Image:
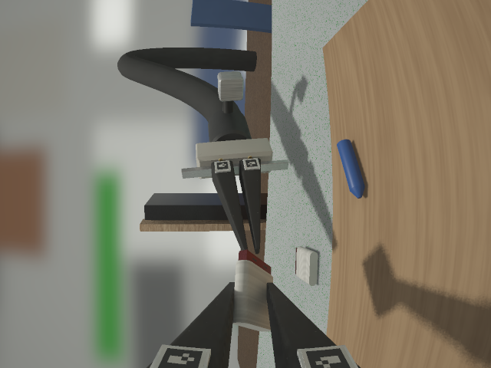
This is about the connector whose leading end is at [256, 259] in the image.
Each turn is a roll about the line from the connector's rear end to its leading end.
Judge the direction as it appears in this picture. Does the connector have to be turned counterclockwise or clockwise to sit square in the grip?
clockwise
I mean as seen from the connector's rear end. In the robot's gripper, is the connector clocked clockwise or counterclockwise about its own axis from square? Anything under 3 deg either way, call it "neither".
counterclockwise
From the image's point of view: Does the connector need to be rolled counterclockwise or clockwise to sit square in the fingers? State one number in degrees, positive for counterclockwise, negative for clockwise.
-31
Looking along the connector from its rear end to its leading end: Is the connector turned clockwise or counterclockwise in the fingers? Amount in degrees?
counterclockwise, 31 deg
